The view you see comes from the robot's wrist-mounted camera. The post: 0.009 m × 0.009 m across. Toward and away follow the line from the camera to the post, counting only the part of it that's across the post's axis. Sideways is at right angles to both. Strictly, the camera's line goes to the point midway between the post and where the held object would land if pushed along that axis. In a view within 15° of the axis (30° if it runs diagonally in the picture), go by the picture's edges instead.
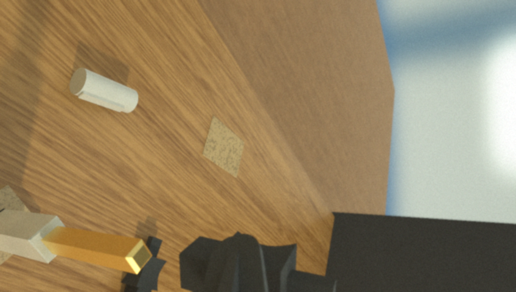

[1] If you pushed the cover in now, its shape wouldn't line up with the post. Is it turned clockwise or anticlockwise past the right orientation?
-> It's turned clockwise past it.

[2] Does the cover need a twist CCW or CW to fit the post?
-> It needs a 21.0° twist CCW.

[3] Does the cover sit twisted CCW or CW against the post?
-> It sits twisted 21.0° CW.

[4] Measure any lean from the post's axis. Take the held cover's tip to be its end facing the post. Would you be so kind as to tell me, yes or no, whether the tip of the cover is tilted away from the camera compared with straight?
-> No

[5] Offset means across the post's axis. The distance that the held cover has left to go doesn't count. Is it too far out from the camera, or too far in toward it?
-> Too far out from the camera, 14 mm.

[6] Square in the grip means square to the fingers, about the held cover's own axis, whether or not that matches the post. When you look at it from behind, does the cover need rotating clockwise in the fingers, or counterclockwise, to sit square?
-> counterclockwise

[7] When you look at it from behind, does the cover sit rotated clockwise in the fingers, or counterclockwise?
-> clockwise

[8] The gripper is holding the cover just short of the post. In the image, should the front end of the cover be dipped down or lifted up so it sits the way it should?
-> down

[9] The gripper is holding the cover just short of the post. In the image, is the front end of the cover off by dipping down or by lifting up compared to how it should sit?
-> up

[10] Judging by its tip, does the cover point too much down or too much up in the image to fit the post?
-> up
